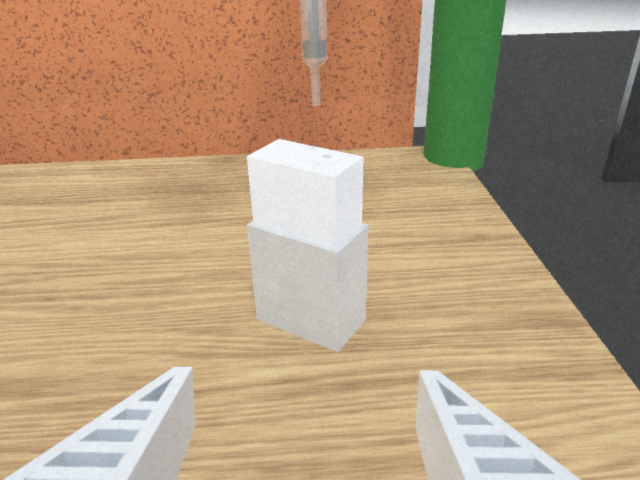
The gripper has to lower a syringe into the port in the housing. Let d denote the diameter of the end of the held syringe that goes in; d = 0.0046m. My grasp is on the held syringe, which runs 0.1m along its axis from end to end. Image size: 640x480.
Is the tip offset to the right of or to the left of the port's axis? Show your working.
Tip at [316, 104], port at [326, 156]
Gap along the axis ≈ 26.7 mm
Pushed straight in, it lands at [317, 157]
Its miss has a component of 8.8 px left
Scale that way ≈ 2.01 px/mm
Offset = 8.8 / 2.01 = 4.4 mm
Answer: Left
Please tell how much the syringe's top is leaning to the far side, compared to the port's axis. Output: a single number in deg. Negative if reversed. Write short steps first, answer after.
If it were straight, the syringe would be seen about 73° from end-on
It's seen about 72° from end-on
Its top leans 73 - 72 = 1° to the near side, so its tip points to the far side
Answer: -1
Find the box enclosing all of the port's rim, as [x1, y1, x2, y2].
[321, 154, 331, 158]
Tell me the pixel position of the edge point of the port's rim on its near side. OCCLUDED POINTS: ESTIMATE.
[326, 158]
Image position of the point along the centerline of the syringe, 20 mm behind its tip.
[314, 61]
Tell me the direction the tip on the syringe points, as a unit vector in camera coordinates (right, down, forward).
[0.03, 0.85, 0.53]
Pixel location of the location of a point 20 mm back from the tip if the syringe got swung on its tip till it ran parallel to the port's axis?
[315, 61]
